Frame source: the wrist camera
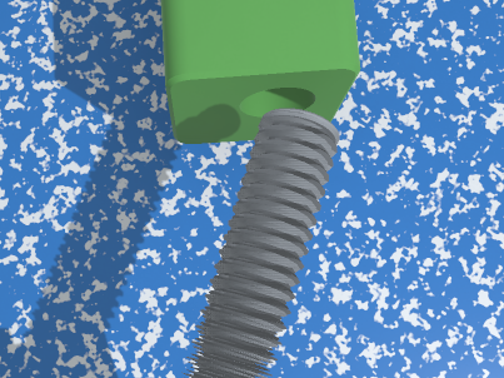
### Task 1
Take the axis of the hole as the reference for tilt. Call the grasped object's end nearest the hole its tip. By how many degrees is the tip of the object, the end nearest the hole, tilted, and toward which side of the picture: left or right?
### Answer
20° to the right
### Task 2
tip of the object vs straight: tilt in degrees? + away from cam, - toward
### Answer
+8°
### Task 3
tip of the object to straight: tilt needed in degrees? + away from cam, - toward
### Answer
-8°
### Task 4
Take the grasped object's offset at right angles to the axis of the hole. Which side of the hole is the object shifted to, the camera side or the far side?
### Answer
The camera side, 14.8 mm.
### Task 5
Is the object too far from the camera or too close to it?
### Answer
Too close to the camera, by 14.8 mm.
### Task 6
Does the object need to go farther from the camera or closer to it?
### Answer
Farther from the camera, by 14.8 mm.
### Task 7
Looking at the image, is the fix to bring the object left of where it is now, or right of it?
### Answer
The fix is to bring it left.
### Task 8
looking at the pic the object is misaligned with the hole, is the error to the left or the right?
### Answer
to the right
